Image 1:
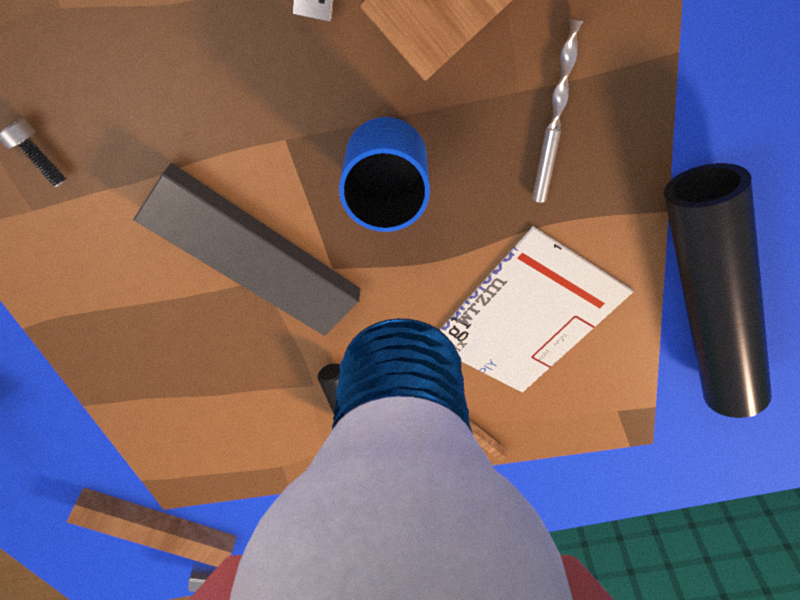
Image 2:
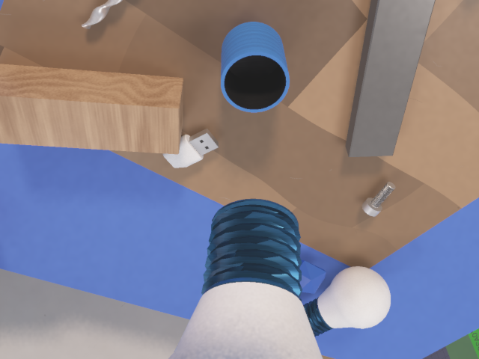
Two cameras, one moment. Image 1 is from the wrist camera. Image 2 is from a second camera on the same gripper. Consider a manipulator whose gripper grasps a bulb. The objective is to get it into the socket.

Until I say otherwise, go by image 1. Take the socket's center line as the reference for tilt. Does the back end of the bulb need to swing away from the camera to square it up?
Yes
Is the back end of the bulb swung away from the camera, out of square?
No
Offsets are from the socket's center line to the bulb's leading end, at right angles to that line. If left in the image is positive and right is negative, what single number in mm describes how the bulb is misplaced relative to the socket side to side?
-5.5 mm
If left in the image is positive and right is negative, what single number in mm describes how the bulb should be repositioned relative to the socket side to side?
+5.5 mm
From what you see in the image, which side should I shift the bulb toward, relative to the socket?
The left
